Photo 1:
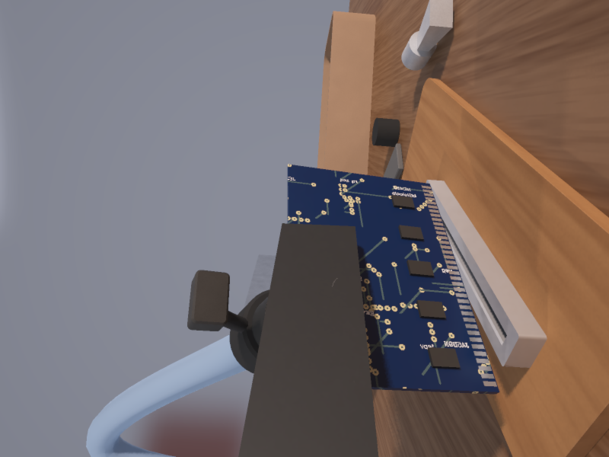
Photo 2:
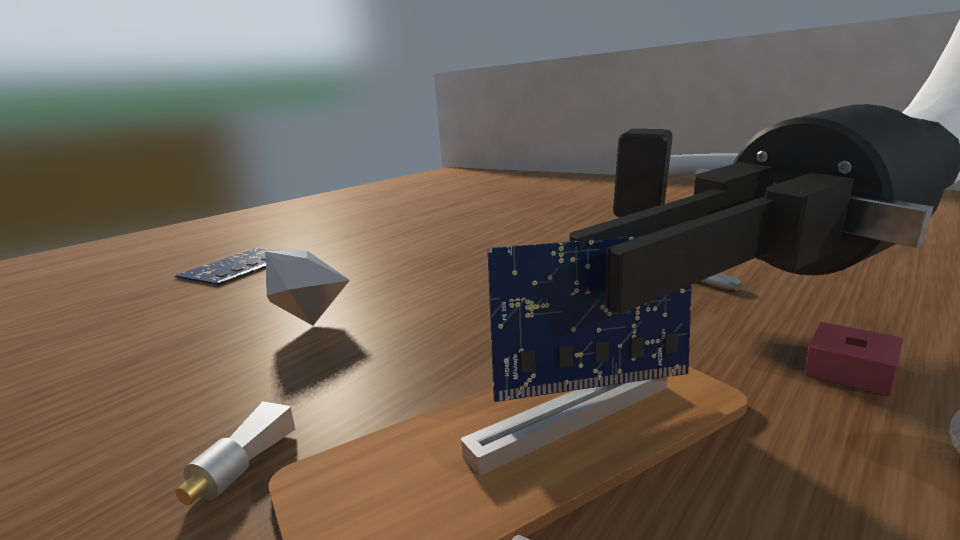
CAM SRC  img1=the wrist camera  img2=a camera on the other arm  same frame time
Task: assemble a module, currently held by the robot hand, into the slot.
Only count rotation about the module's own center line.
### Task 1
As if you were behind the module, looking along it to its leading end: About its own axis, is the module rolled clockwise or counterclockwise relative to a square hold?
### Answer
Clockwise
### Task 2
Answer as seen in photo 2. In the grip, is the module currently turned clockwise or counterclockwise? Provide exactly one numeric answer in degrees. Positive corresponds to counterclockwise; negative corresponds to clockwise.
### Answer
-17.4
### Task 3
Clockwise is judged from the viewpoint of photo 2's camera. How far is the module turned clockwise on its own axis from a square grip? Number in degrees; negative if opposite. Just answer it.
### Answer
17.4
